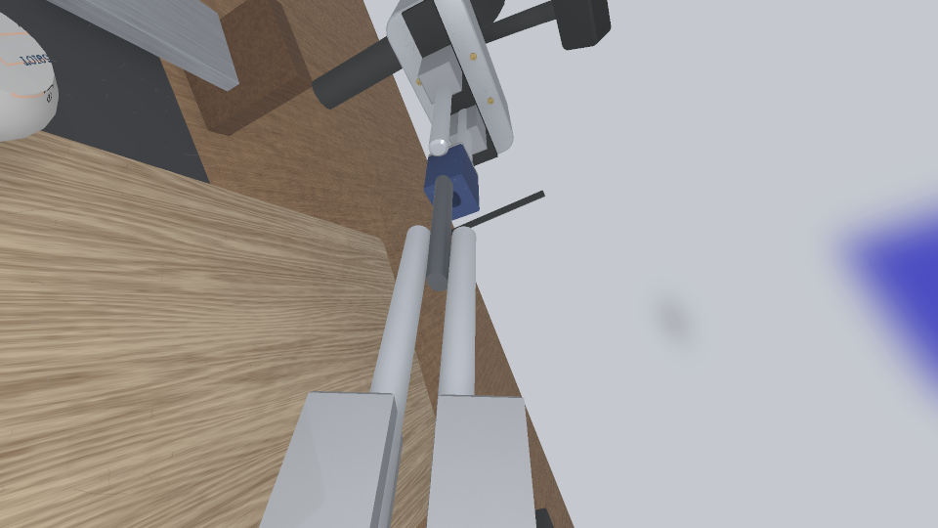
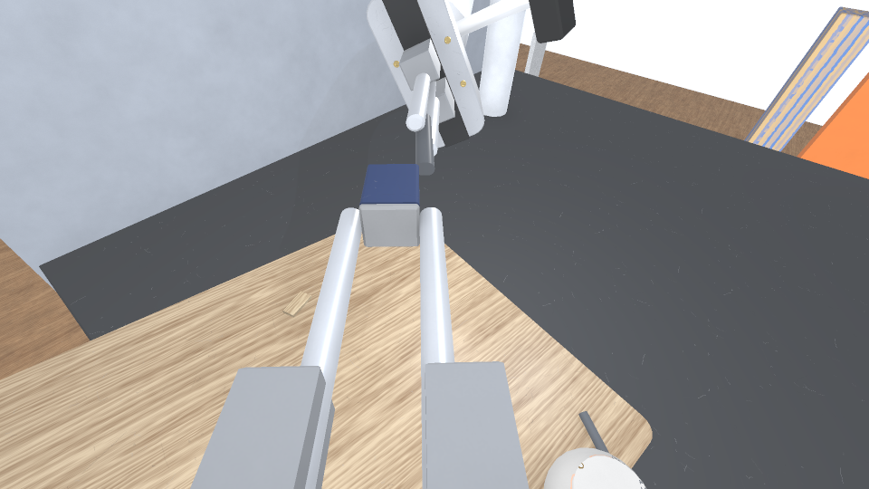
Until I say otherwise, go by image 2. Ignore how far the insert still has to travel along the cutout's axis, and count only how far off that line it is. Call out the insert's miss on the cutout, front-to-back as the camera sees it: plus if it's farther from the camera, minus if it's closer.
-3.8 mm
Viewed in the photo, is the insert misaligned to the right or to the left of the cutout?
Right
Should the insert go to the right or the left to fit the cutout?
It should go to the left.
